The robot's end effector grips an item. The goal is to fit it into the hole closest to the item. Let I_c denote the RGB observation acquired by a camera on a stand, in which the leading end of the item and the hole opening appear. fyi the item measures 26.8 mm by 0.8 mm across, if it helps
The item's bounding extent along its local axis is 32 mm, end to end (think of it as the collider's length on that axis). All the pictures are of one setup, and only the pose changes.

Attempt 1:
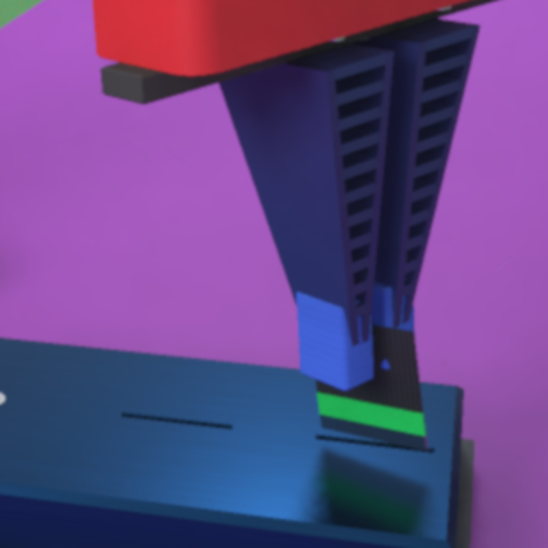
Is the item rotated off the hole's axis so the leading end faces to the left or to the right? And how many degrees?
Right, 8°
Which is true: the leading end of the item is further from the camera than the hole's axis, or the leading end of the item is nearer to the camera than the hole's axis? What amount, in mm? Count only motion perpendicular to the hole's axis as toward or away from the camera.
Nearer, 5.7 mm
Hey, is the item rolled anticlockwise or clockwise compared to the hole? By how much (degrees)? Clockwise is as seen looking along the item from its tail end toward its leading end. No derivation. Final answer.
Clockwise, 19°

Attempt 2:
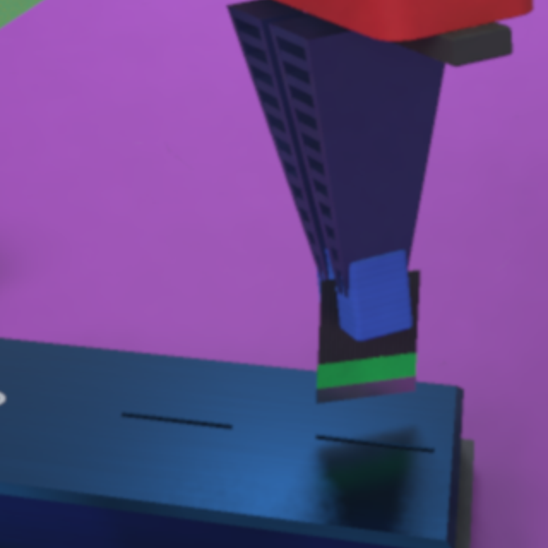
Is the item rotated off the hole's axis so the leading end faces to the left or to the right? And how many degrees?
Left, 1°
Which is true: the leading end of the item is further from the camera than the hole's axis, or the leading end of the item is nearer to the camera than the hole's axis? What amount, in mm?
Further, 9.9 mm
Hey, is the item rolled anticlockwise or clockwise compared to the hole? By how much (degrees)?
Anticlockwise, 32°

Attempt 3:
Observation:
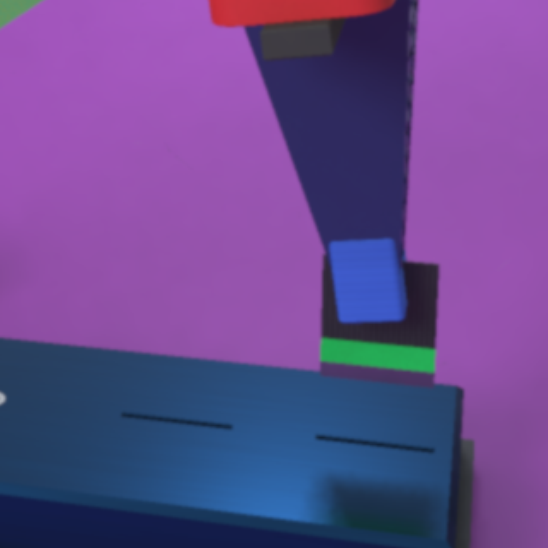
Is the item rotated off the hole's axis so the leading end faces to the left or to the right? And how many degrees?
0°
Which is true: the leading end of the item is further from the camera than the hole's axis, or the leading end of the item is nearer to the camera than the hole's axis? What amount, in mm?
0.0 mm
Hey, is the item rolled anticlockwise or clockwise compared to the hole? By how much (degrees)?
0°

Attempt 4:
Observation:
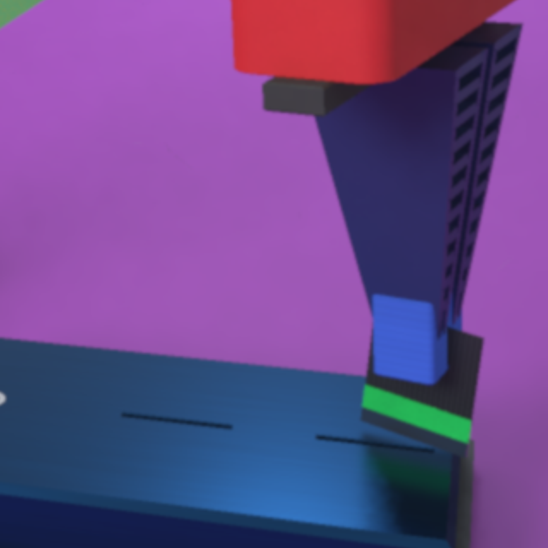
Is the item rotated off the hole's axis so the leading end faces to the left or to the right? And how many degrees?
Left, 5°
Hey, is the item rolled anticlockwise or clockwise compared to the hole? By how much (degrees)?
Clockwise, 18°

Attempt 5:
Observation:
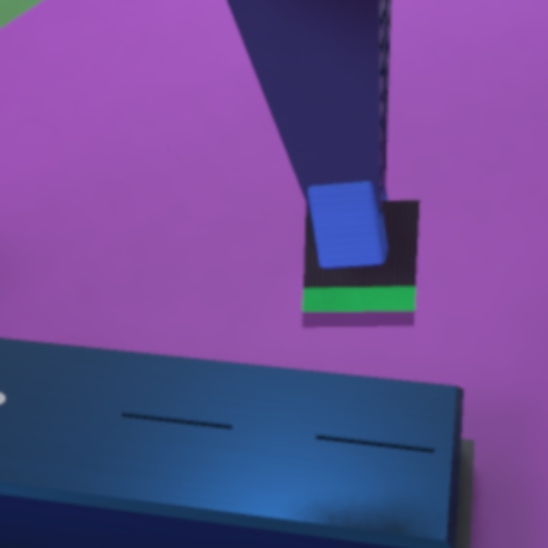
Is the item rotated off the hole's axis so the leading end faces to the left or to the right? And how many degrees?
0°
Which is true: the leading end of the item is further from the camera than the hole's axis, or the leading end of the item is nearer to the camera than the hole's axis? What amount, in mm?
Further, 2.6 mm
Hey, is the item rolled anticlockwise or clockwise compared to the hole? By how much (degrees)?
Anticlockwise, 16°

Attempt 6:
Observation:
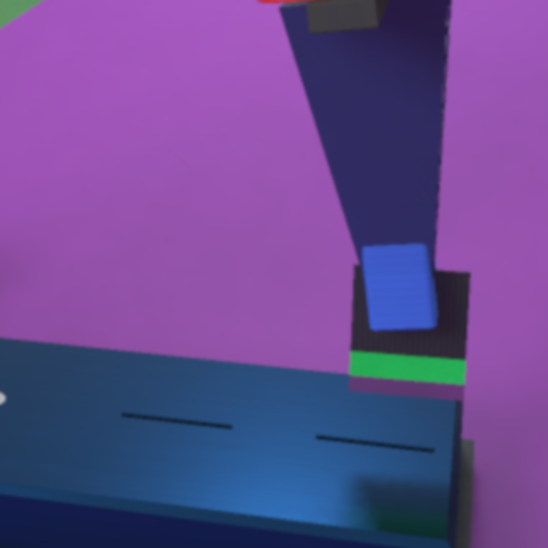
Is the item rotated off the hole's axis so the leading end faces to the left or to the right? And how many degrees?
Left, 1°
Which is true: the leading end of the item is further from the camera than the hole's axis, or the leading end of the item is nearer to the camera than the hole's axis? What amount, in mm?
Nearer, 0.5 mm
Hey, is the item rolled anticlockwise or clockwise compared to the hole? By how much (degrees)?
Anticlockwise, 4°

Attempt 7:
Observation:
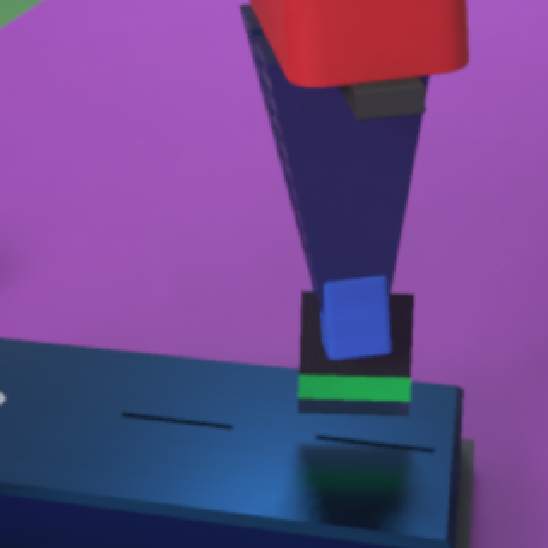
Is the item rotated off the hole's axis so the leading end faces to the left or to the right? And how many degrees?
0°
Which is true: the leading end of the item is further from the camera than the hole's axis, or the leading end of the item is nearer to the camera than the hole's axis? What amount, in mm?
Further, 3.7 mm
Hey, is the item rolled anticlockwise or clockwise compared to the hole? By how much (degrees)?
Anticlockwise, 11°
